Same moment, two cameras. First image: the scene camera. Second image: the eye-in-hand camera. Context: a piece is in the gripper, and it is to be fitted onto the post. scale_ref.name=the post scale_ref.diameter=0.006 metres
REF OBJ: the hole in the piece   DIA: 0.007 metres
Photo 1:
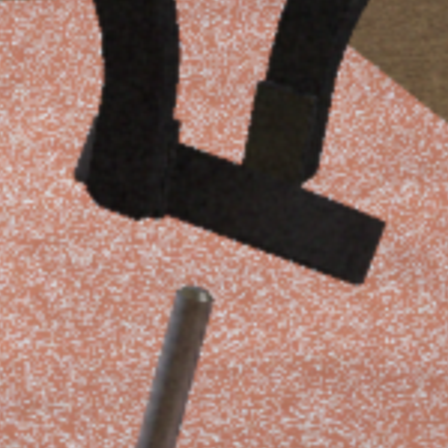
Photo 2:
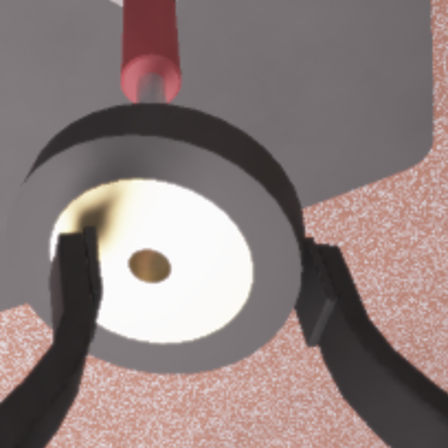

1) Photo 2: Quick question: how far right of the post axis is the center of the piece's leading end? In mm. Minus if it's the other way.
1.5
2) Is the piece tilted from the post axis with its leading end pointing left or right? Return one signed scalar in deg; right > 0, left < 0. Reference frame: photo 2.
11
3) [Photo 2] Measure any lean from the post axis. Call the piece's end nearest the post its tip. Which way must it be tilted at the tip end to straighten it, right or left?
left
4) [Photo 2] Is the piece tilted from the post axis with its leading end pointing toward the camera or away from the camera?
away
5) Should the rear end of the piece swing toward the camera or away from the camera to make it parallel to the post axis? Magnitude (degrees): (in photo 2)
away, 2 degrees
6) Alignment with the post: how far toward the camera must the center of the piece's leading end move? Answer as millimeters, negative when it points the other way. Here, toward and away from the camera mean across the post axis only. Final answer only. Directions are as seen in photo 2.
-1.1
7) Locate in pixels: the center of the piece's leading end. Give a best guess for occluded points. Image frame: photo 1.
(215, 233)
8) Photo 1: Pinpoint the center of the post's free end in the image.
(197, 288)
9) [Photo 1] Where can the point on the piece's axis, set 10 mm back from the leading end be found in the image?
(239, 170)
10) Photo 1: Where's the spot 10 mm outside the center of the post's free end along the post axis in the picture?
(213, 225)
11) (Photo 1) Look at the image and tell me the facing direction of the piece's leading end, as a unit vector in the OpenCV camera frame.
[-0.35, 0.94, 0.04]
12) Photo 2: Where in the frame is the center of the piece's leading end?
(161, 227)
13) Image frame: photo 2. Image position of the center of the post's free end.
(152, 198)
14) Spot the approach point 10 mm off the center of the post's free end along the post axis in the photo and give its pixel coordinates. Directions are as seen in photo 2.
(152, 235)
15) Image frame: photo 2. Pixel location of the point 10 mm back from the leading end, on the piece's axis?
(150, 265)
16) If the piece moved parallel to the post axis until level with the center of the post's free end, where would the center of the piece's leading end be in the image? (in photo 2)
(161, 192)
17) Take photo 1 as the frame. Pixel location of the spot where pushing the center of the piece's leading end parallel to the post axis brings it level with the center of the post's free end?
(199, 291)
